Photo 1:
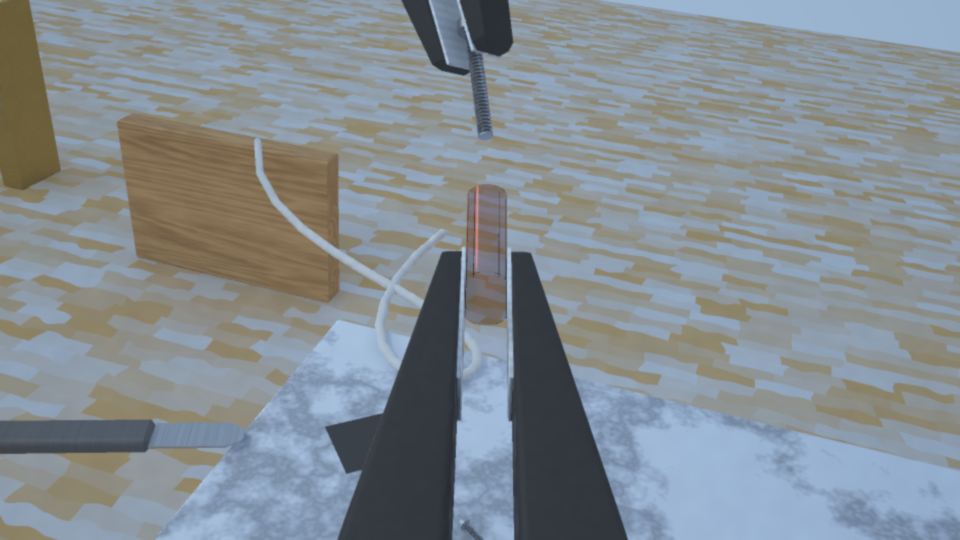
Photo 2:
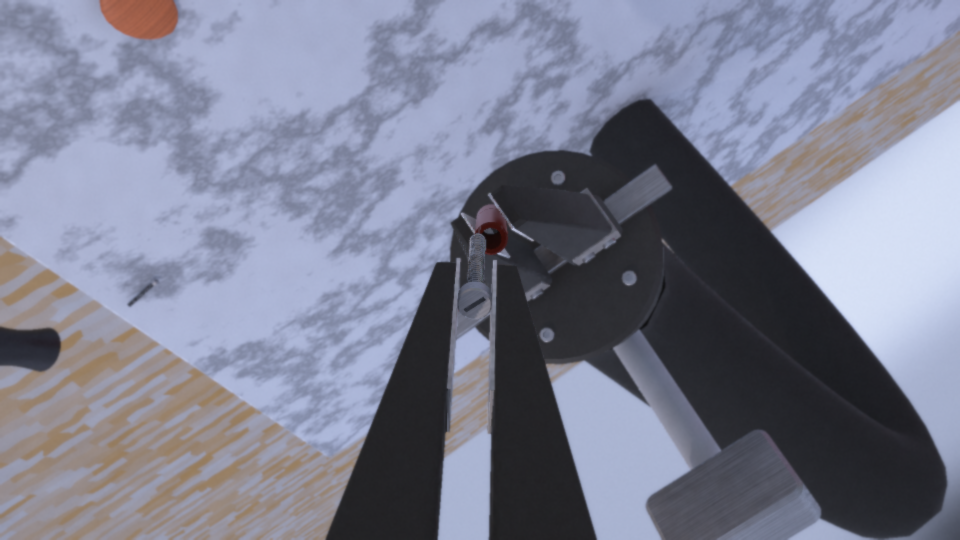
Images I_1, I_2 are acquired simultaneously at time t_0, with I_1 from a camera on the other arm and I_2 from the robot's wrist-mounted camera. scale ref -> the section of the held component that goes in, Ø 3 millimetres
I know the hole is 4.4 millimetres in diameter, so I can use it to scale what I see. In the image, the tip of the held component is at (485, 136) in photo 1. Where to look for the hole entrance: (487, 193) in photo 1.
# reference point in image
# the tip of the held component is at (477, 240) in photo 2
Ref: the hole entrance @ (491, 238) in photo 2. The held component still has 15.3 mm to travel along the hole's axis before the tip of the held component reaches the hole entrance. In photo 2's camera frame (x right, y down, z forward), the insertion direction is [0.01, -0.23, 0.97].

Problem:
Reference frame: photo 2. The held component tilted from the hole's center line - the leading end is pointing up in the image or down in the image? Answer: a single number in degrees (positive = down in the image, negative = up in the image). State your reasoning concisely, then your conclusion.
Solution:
Leading end at (477, 240)
20 mm back along its center line: (475, 288)
If it were straight, that would be at (475, 264)
The difference has a component of 24.6 px down in the image
At about 5.92 px/mm, that's 24.6 / 5.92 = 4.2 mm
Its tail end leans asin(4.2 / 20) = 12° that way, so its leading end points up in the image
=> -12
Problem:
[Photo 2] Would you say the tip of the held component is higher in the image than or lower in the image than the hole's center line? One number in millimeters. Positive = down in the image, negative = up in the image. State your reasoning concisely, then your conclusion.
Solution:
Leading end at (477, 240), hole at (491, 238)
Gap along the axis ≈ 15.3 mm
Pushed straight in, it lands at (479, 225)
Its miss has a component of 12.9 px up in the image
Scale that way ≈ 4.82 px/mm
Offset = 12.9 / 4.82 = 2.7 mm
=> -2.7
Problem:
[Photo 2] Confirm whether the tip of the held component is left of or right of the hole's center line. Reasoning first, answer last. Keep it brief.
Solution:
Leading end at (477, 240), hole at (491, 238)
Gap along the axis ≈ 15.3 mm
Pushed straight in, it lands at (479, 225)
Its miss has a component of 12.0 px left
Scale that way ≈ 4.9 px/mm
Offset = 12.0 / 4.9 = 2.4 mm
=> left
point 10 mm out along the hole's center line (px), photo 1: (487, 147)
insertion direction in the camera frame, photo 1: [-0.01, 0.88, -0.48]
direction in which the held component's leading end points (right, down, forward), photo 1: [0.11, 0.94, -0.33]
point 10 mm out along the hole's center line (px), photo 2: (490, 248)
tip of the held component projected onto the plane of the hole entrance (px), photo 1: (484, 205)
